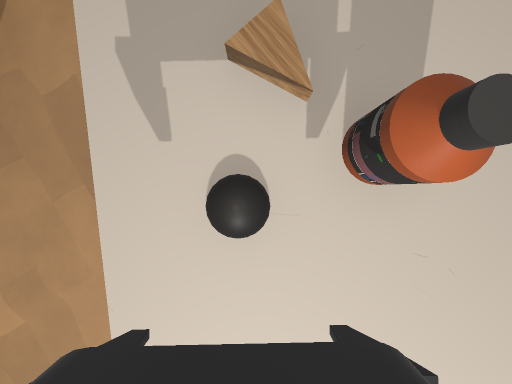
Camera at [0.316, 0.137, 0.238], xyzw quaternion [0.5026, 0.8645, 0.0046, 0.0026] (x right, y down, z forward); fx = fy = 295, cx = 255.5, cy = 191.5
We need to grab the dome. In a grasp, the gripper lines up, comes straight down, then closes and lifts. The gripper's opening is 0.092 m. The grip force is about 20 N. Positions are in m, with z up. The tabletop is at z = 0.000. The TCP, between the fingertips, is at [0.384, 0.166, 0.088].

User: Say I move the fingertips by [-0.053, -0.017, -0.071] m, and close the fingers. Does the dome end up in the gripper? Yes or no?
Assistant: No

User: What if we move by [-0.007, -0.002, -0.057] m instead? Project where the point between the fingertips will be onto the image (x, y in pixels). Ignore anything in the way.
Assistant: [246, 281]

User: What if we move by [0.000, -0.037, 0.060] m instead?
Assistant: [123, 366]

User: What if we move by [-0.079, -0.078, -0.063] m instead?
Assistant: [204, 141]

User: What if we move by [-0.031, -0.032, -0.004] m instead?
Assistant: [216, 247]
